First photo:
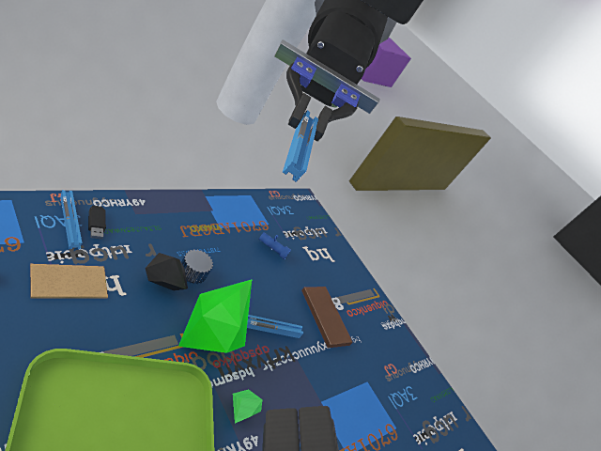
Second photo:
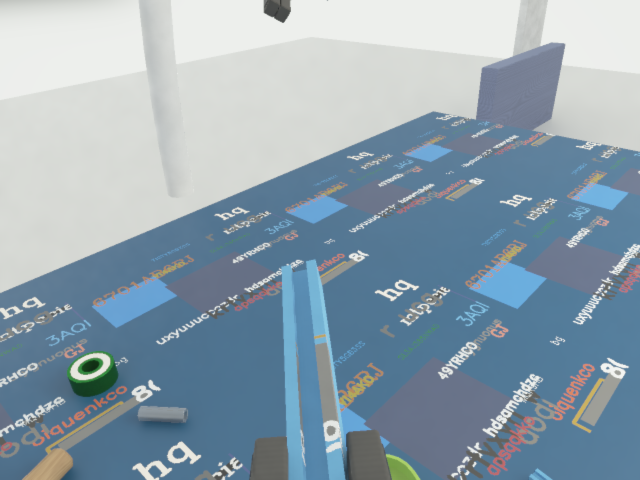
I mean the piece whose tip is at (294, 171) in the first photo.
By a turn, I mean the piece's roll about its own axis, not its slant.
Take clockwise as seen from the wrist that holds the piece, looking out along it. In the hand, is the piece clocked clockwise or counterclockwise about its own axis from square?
Counterclockwise
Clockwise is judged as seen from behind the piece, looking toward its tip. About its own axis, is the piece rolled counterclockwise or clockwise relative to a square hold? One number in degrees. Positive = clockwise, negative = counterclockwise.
-9.6
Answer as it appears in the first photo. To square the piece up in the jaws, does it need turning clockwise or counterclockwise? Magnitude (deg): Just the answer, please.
Counterclockwise, 9.6°
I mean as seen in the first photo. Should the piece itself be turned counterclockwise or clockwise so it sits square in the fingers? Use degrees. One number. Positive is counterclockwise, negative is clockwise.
9.6
